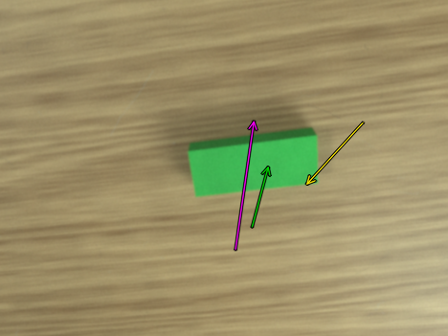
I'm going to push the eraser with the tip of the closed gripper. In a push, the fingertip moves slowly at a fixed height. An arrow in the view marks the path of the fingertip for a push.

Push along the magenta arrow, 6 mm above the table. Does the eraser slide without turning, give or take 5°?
No
